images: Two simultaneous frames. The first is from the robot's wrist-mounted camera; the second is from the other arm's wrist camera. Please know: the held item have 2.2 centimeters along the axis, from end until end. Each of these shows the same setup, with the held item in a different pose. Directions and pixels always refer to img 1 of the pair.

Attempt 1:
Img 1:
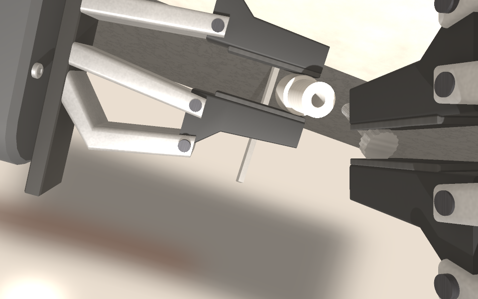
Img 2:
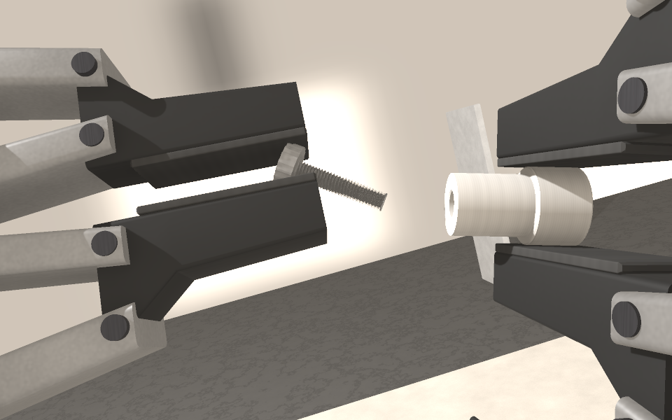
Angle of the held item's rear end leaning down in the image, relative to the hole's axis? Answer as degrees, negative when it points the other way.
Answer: 19.5
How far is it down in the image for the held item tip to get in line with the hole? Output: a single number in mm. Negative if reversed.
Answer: -0.2
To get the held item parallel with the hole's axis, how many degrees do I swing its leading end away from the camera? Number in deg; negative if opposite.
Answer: 4.5
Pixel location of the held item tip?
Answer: [347, 108]
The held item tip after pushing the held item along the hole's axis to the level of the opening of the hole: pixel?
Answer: [329, 103]
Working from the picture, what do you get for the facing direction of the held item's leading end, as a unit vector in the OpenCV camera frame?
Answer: [-0.19, -0.55, 0.81]

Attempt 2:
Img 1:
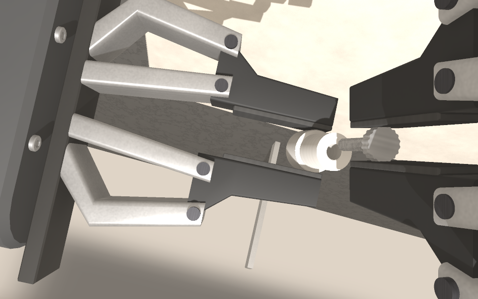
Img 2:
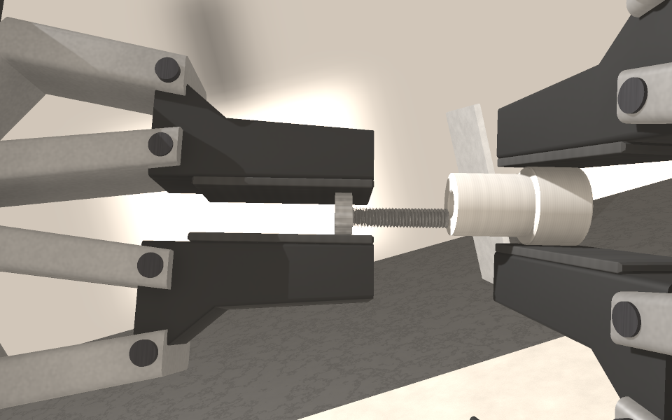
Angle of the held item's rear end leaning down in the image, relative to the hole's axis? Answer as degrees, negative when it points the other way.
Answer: -0.3
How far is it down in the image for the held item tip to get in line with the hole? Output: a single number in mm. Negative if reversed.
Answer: 2.3
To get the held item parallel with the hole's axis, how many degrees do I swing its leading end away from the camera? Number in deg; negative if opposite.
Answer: 0.4
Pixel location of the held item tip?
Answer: [343, 144]
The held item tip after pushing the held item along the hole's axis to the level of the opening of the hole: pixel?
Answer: [342, 144]
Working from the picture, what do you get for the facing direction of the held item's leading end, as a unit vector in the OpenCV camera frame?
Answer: [-0.23, -0.01, 0.97]

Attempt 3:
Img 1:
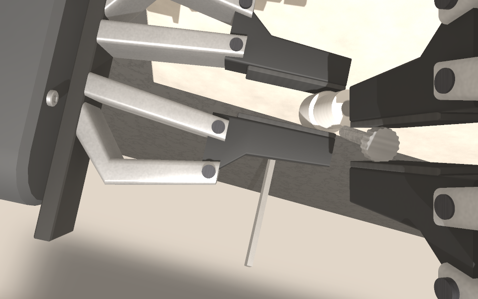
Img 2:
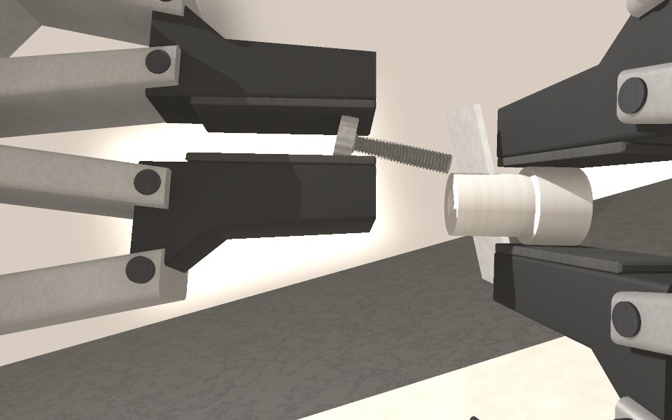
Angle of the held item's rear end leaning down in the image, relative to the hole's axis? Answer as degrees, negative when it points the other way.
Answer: 11.5
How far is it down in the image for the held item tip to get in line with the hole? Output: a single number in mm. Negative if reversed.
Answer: -7.1
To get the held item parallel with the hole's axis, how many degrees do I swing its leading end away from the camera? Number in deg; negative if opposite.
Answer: -2.4
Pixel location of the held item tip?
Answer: [344, 131]
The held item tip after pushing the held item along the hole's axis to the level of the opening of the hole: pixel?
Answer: [343, 131]
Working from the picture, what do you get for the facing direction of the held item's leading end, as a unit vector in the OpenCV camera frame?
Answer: [-0.20, -0.21, 0.96]

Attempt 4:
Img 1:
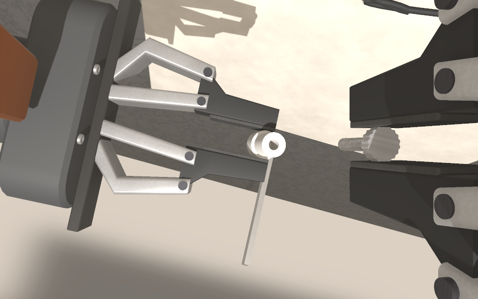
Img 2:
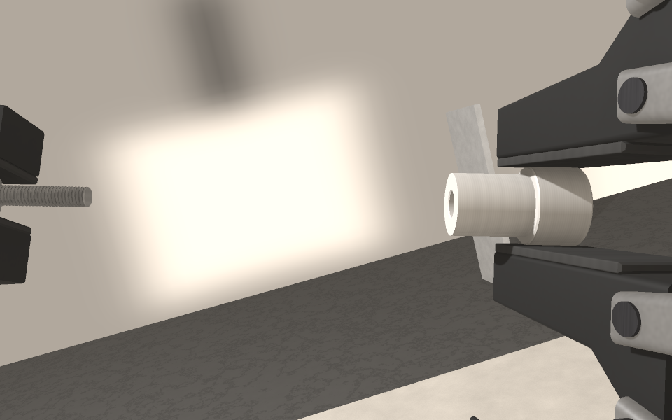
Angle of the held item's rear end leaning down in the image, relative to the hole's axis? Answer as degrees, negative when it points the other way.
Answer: 0.0
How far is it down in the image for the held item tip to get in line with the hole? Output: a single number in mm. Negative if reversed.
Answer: 0.0
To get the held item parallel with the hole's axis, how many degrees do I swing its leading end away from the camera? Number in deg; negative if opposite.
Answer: 0.0
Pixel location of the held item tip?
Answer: [343, 144]
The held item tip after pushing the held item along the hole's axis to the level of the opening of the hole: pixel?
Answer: [273, 144]
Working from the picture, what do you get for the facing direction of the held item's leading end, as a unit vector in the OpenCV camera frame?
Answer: [-0.22, -0.01, 0.97]

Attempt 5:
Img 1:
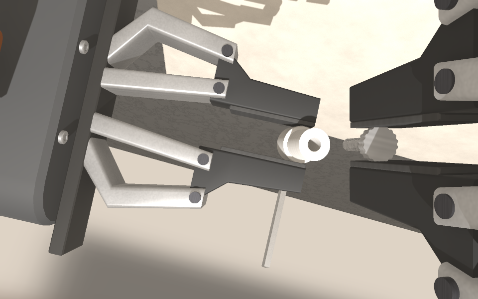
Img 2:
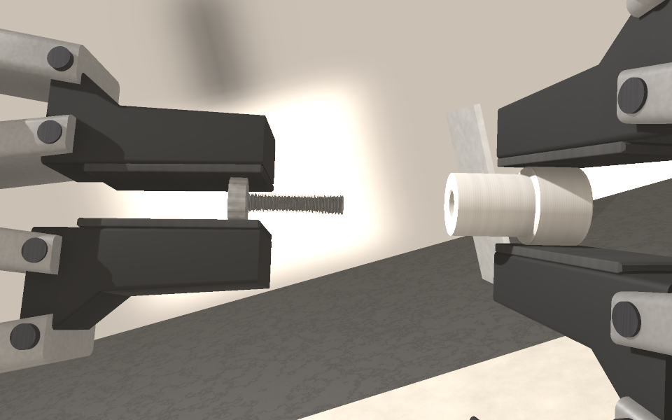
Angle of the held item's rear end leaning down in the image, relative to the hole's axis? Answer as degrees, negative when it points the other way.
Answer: -0.3
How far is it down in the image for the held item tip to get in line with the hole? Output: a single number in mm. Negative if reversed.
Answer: -0.1
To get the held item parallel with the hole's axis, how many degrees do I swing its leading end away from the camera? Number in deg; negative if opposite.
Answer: -3.9
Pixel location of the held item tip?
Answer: [348, 144]
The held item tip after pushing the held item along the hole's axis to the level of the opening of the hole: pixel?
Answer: [322, 144]
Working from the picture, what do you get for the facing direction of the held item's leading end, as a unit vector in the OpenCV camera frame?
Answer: [-0.11, -0.01, 0.99]

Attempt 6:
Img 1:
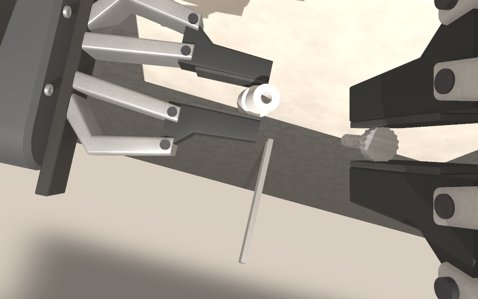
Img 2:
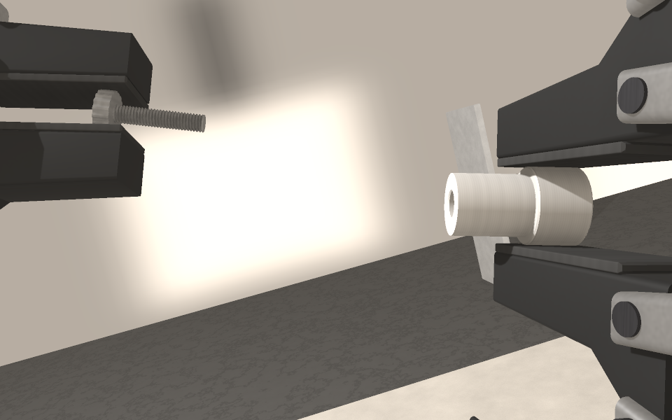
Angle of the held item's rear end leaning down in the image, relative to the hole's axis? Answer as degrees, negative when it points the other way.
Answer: 2.9
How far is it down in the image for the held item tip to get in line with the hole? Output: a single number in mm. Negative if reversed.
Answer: -20.6
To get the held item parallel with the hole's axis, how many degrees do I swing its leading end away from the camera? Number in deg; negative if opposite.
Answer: -5.4
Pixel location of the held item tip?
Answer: [346, 140]
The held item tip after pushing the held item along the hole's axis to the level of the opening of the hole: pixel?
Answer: [289, 141]
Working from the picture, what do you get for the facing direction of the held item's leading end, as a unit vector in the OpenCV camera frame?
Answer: [-0.15, -0.08, 0.99]
